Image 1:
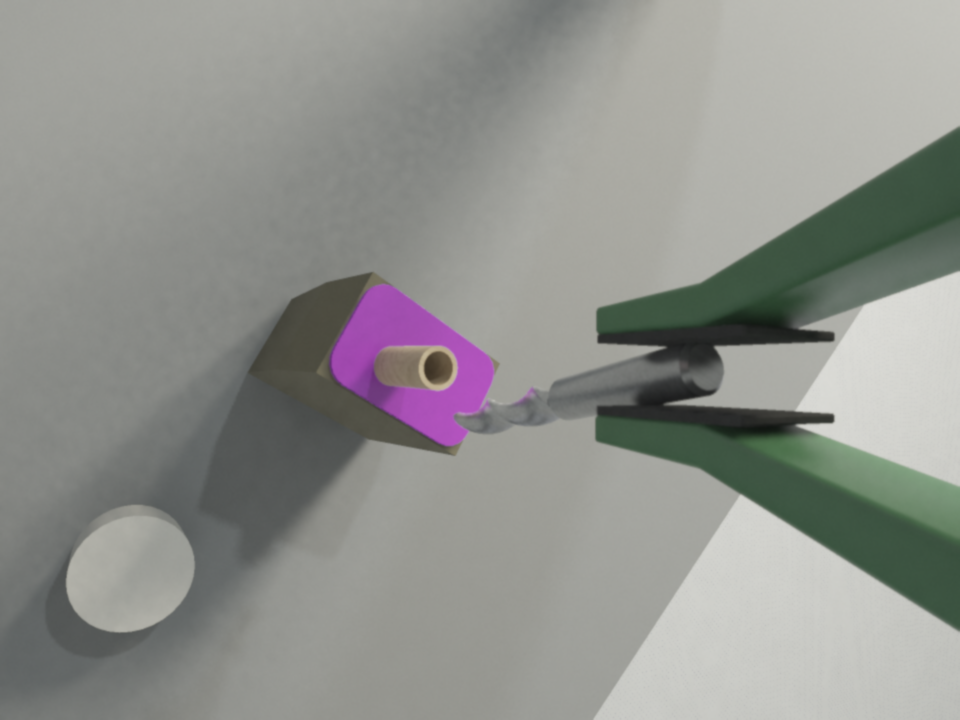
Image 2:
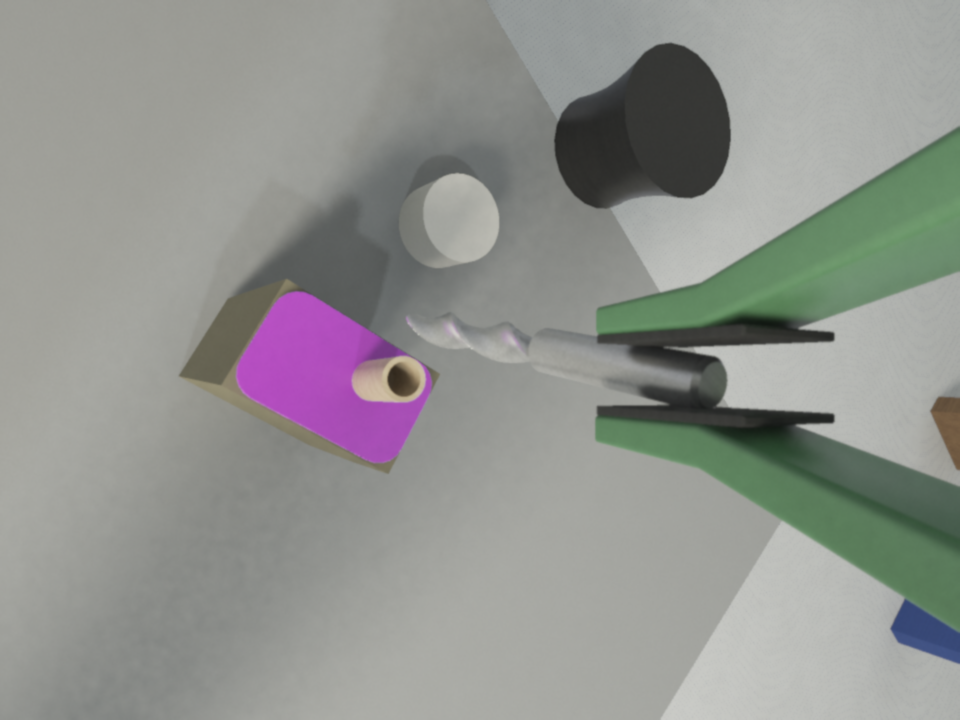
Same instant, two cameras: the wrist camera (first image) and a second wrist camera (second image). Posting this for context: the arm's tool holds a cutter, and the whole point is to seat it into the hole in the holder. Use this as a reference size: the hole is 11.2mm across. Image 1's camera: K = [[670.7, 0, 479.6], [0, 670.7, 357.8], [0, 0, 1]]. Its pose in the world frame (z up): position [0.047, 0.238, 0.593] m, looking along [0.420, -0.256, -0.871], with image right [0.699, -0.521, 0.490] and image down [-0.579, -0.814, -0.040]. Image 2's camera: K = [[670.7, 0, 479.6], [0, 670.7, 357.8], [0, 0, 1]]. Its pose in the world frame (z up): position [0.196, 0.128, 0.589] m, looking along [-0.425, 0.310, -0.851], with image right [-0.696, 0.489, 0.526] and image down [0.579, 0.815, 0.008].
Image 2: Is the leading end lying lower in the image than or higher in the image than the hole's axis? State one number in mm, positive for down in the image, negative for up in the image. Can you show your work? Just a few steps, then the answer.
Leading end at (420, 323), hole at (404, 379)
Gap along the axis ≈ 16.3 mm
Pushed straight in, it lands at (400, 328)
Its miss has a component of 50.6 px up in the image
Scale that way ≈ 3.18 px/mm
Offset = 50.6 / 3.18 = 15.9 mm
=> -15.9
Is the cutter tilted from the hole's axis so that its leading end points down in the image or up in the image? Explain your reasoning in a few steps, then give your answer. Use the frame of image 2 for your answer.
Leading end at (420, 323)
50 mm back along its center line: (528, 346)
If it were straight, that would be at (501, 304)
The difference has a component of 44.9 px down in the image
At about 4.35 px/mm, that's 44.9 / 4.35 = 10.3 mm
Its rear end leans asin(10.3 / 50) = 12° that way, so its leading end points up in the image
=> Up
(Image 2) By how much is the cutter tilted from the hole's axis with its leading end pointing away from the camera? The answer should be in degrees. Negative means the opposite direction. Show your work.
Leading end at (420, 323)
50 mm back along its center line: (528, 346)
If it were straight, that would be at (501, 304)
The difference has a component of 23.4 px farther from the camera
At about 3.76 px/mm, that's 23.4 / 3.76 = 6.2 mm
Its rear end leans asin(6.2 / 50) = 7° that way, so its leading end points closer to the camera
=> -7
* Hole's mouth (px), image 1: (438, 368)
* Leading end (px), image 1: (467, 421)
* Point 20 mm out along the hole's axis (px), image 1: (472, 369)
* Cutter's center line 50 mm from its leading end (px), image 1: (552, 402)
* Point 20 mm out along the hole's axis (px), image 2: (428, 378)
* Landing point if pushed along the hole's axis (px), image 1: (440, 417)
